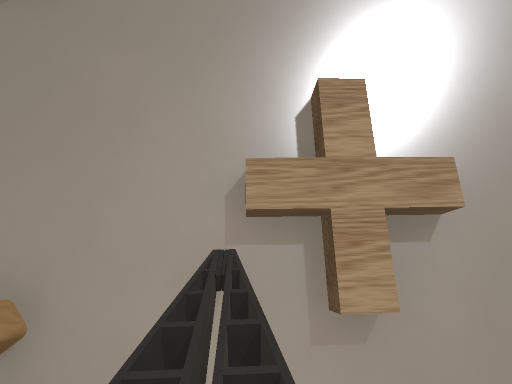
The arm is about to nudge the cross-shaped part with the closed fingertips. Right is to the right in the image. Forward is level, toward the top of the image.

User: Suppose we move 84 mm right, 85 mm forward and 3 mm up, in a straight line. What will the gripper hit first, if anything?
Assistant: The cross-shaped part

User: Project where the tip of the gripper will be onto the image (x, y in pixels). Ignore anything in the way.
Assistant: [372, 109]

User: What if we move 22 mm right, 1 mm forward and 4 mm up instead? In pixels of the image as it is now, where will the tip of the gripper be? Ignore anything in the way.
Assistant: [269, 254]

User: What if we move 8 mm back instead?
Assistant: [223, 272]

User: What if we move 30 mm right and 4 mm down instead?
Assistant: [282, 257]

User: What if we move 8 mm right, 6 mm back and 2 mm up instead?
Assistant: [239, 269]
